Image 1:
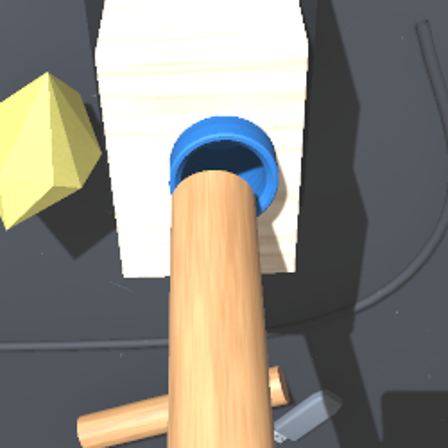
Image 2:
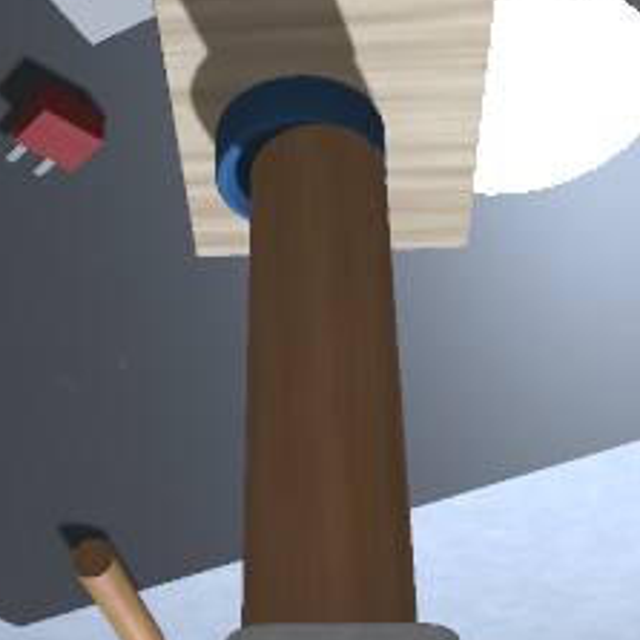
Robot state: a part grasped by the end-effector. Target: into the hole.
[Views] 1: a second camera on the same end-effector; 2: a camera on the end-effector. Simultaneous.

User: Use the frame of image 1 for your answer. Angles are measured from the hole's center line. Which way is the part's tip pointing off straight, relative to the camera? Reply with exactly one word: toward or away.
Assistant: toward

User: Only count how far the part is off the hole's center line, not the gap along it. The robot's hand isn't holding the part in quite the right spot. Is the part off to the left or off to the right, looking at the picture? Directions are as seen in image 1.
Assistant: It's off to the left.

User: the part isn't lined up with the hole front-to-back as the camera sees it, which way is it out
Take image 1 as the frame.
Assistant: back, away from the camera

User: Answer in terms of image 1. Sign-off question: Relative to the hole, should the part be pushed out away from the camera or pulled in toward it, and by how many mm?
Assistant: In toward the camera, 3 mm
